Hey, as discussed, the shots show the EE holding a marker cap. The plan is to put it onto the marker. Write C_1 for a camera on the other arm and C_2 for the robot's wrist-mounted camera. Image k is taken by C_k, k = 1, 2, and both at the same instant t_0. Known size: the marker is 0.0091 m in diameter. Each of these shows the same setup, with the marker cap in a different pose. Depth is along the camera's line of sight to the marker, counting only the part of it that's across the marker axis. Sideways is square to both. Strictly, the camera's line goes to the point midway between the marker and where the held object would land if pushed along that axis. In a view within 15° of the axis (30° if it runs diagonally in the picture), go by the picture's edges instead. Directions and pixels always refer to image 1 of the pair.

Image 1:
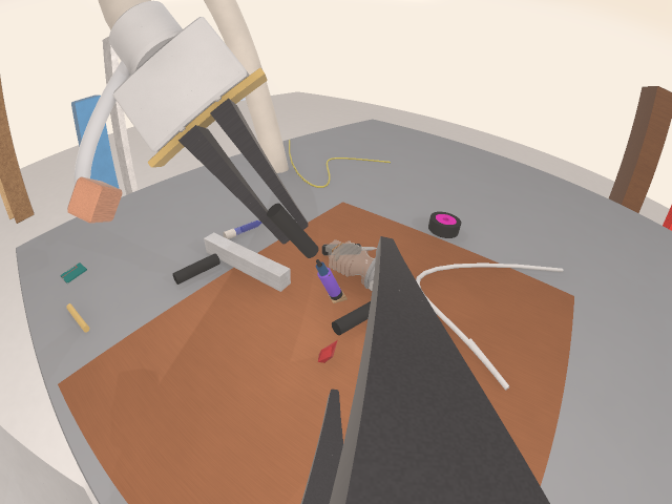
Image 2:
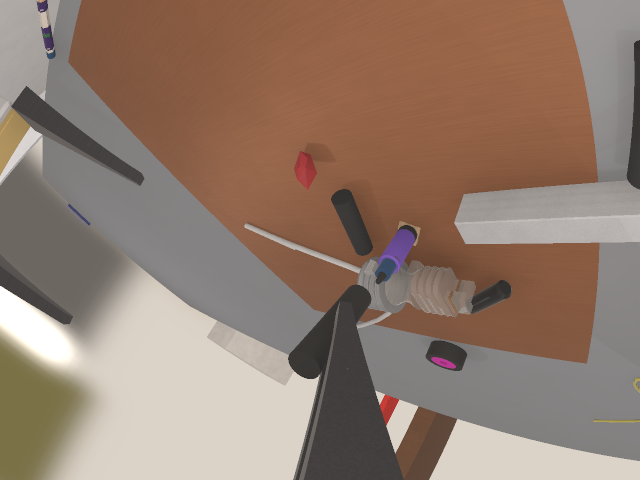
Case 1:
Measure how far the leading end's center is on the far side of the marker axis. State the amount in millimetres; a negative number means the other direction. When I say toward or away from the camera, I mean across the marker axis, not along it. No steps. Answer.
-4.1

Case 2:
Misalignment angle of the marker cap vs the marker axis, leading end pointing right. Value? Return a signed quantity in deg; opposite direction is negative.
11
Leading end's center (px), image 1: (312, 251)
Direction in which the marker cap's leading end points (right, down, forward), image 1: [0.48, 0.57, 0.67]

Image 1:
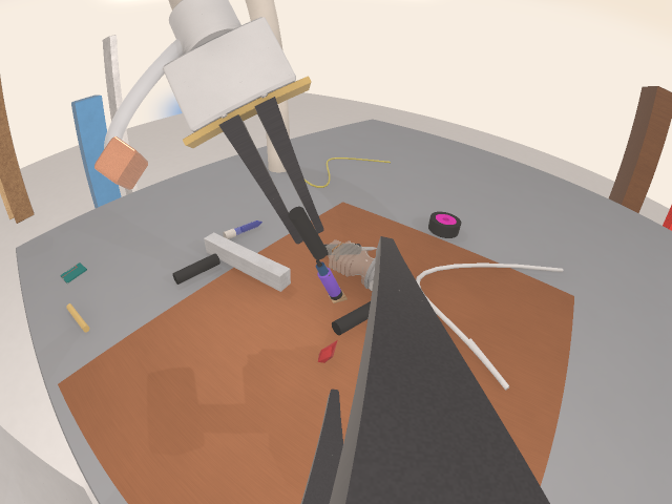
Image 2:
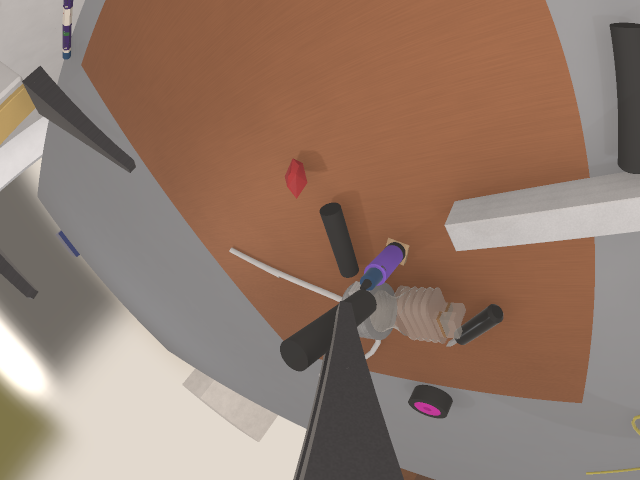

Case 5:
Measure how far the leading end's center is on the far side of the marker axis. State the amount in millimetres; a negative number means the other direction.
3.7
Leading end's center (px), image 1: (320, 253)
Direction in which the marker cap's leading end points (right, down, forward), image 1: [0.31, 0.58, 0.75]
